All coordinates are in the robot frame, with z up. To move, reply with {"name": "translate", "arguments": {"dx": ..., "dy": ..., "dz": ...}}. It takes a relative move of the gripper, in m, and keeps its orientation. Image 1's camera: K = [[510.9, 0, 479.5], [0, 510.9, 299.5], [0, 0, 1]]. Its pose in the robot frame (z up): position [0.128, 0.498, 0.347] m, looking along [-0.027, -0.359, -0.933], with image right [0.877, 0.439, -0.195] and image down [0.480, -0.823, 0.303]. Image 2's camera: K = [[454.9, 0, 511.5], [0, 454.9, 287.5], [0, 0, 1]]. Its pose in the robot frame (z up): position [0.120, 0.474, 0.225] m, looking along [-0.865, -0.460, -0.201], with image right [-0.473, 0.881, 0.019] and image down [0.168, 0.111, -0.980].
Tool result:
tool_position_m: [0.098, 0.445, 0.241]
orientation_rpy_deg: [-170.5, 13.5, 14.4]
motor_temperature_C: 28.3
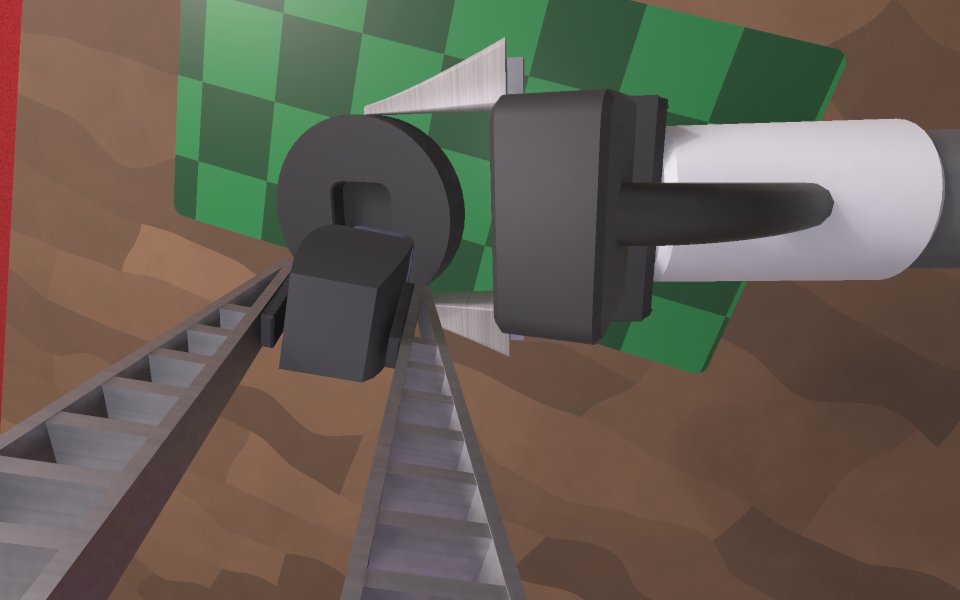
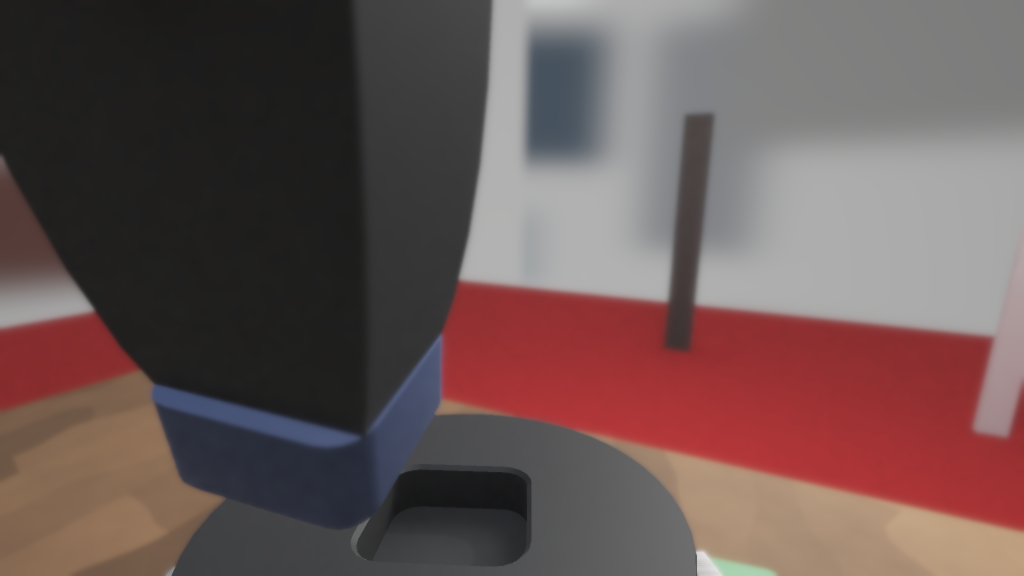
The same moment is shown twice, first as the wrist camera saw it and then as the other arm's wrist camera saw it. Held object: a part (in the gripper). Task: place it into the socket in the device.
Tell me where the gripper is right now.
[0.098, 0.445, 0.241]

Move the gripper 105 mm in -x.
{"name": "translate", "arguments": {"dx": -0.105, "dy": 0.000, "dz": 0.000}}

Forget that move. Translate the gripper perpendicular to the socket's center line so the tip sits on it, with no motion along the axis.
{"name": "translate", "arguments": {"dx": -0.018, "dy": 0.003, "dz": -0.001}}
